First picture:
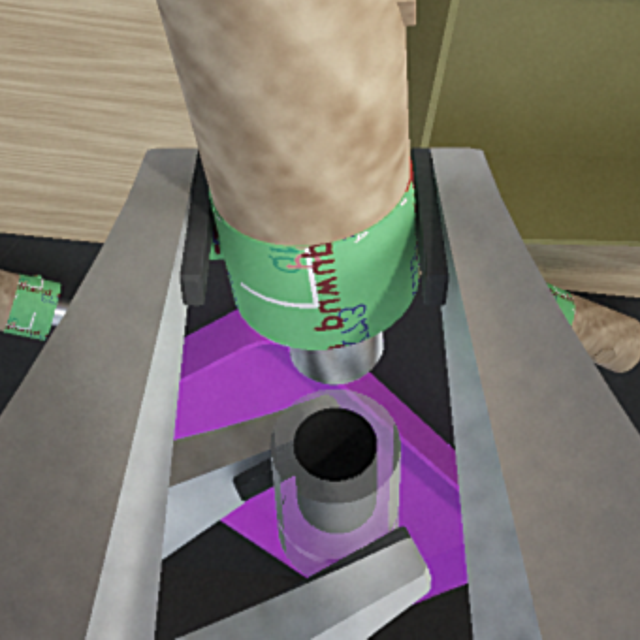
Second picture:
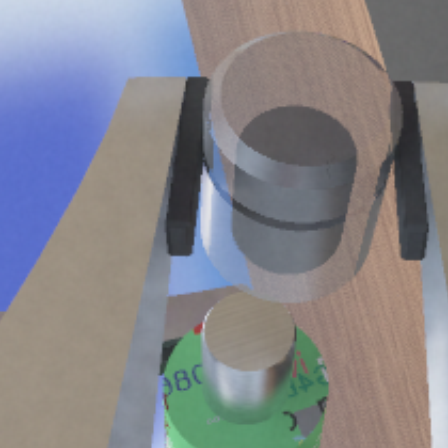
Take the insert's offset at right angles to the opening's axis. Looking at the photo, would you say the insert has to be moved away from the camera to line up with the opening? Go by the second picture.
Yes
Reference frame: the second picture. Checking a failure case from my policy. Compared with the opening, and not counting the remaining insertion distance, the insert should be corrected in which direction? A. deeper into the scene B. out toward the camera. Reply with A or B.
A
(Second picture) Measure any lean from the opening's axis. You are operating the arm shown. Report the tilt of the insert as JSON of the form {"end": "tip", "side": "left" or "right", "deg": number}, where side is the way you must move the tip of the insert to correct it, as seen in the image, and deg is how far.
{"end": "tip", "side": "right", "deg": 1.5}
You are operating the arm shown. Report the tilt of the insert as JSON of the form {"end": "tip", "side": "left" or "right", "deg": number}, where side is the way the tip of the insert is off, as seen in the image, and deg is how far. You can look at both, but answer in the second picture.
{"end": "tip", "side": "left", "deg": 1.5}
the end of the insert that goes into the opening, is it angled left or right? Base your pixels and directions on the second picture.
left
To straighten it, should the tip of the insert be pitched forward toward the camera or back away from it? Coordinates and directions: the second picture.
The tip should be pitched forward toward the camera.
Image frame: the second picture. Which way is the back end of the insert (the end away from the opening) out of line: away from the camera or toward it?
Toward it
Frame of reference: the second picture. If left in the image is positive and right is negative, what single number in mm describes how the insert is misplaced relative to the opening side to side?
+3.1 mm
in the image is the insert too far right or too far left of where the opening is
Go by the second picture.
too far left
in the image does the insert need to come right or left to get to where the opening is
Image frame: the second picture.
right
